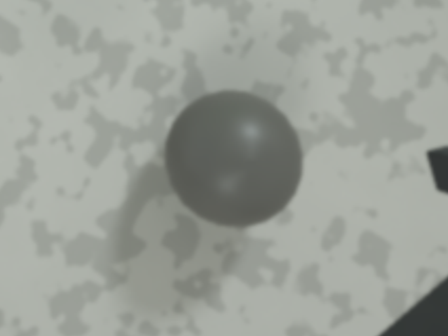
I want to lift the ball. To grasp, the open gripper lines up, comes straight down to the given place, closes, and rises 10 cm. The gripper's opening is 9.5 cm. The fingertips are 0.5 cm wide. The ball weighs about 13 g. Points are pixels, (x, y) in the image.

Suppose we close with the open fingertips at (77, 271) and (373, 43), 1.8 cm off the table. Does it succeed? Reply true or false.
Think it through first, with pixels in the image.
Way in: clear.
The fingers overlap it by 1.7 cm from their tips.
Width at the pads: 3.3 cm
Once gripped, the pads press on it about 10° from head-on.
Weight: about 13 g
Center of mass: (231, 157), 0.1 cm horizontally from the middle of where it's gripped
The pads can hold that.
Answer: true
